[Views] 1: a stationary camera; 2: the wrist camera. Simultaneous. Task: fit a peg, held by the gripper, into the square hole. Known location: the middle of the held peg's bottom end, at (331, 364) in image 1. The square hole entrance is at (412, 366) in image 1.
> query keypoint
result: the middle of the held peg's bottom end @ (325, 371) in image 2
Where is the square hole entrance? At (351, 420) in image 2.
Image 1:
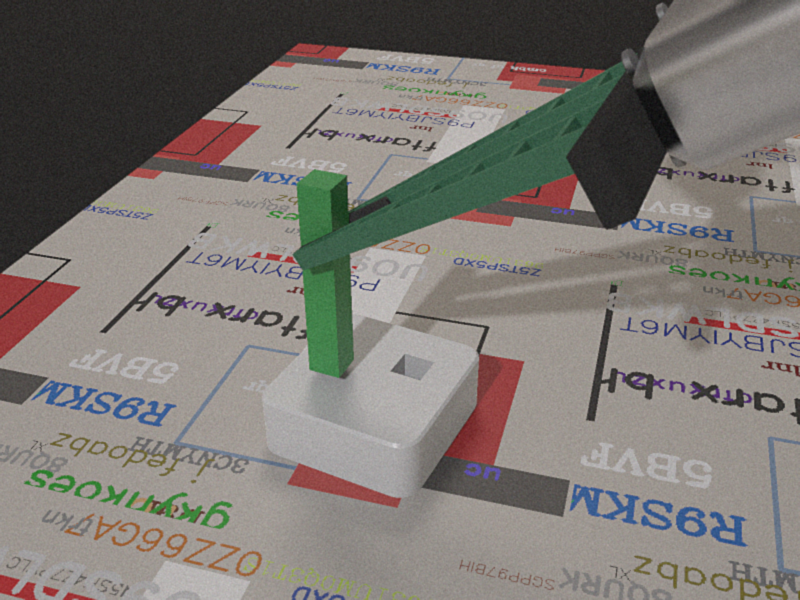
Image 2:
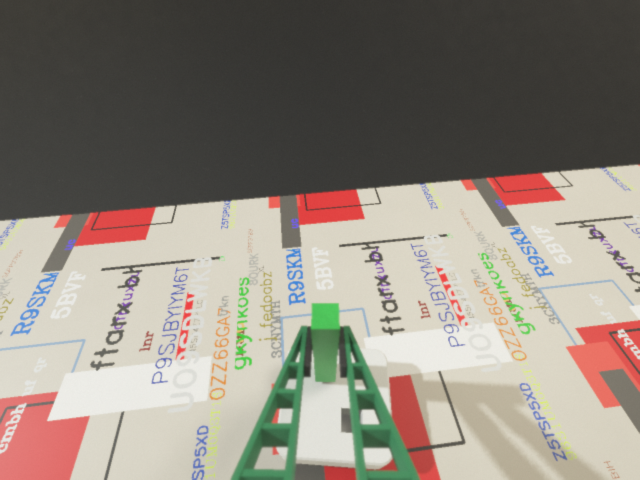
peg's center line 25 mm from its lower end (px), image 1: (327, 289)
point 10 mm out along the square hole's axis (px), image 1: (412, 338)
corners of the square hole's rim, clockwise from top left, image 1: (404, 353), (434, 362), (420, 380), (389, 371)
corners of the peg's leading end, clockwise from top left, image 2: (315, 361), (335, 361), (335, 381), (315, 381)
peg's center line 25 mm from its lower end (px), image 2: (325, 351)
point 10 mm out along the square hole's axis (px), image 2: (353, 415)
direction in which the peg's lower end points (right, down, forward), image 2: [0.01, 0.64, 0.76]
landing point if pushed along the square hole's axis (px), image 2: (325, 373)
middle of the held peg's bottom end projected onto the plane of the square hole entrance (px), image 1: (332, 372)

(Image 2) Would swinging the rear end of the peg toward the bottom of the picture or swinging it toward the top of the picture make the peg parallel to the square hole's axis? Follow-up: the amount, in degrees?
0°

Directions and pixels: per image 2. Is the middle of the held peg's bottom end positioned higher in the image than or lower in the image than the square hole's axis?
higher

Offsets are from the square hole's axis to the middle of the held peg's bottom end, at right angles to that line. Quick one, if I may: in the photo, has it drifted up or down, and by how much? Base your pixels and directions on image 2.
Up, 19.9 mm

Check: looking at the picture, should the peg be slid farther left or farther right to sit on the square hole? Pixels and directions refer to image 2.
Farther right

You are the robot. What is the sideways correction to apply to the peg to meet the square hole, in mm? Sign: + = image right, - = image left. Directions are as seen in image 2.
+11.4 mm

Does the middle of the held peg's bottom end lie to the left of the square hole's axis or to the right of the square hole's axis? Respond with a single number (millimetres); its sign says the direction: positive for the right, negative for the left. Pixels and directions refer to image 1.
-22.9

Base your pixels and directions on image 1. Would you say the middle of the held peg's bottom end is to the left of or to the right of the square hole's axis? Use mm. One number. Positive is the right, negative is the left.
-22.9

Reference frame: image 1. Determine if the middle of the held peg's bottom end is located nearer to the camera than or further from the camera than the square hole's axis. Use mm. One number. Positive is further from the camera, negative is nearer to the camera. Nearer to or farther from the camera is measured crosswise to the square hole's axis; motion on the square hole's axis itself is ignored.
-1.8

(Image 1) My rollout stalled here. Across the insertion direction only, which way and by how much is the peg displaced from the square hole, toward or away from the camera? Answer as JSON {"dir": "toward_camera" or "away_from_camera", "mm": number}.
{"dir": "toward_camera", "mm": 1.8}
